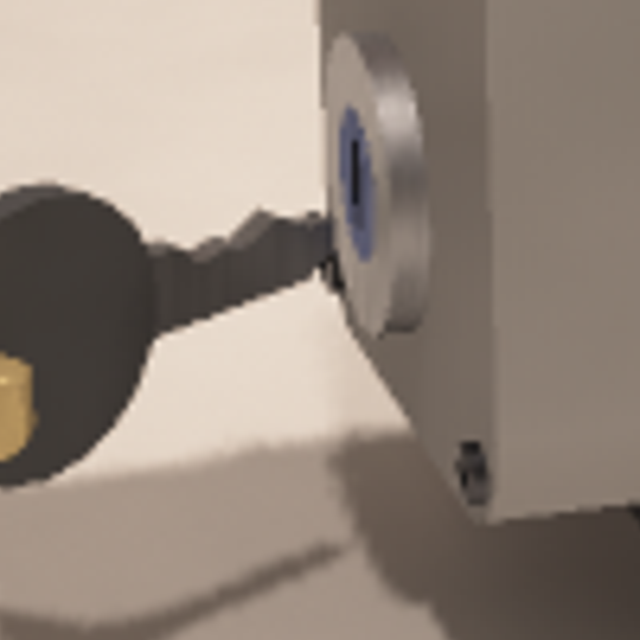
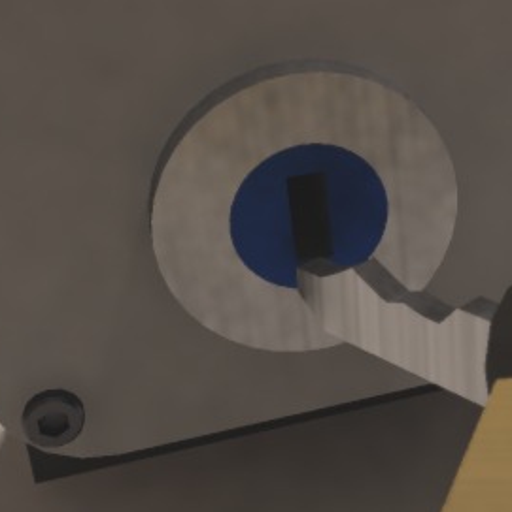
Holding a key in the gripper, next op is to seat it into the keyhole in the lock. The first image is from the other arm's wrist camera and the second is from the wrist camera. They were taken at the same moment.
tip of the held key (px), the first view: [325, 226]
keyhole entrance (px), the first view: [357, 184]
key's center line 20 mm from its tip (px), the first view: [148, 291]
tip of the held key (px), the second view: [308, 274]
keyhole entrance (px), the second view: [310, 217]
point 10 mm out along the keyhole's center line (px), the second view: [334, 272]
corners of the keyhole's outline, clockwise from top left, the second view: [285, 177], [323, 170], [333, 255], [296, 263]
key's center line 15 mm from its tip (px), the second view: [443, 333]
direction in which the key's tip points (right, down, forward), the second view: [-0.76, -0.22, 0.62]
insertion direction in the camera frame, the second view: [-0.31, -0.35, 0.89]
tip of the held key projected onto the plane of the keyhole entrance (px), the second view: [302, 259]
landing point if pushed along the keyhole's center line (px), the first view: [356, 223]
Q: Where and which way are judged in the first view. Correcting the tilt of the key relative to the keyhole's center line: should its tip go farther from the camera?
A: no
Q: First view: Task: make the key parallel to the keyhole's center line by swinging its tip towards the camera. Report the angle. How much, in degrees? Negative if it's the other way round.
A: 30
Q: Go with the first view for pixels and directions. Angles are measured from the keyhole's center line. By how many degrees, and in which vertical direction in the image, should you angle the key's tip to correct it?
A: 10° down
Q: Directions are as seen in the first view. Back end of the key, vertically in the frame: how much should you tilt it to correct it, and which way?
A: 10°, up
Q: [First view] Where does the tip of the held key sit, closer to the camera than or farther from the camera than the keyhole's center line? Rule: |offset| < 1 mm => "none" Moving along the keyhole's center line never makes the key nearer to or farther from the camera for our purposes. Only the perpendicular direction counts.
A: farther
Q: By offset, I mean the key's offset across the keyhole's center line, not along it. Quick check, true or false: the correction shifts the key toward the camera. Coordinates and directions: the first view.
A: True
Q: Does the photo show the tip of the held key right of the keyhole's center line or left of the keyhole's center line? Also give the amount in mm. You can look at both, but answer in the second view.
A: 2 mm left
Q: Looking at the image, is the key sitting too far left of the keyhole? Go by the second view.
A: Yes
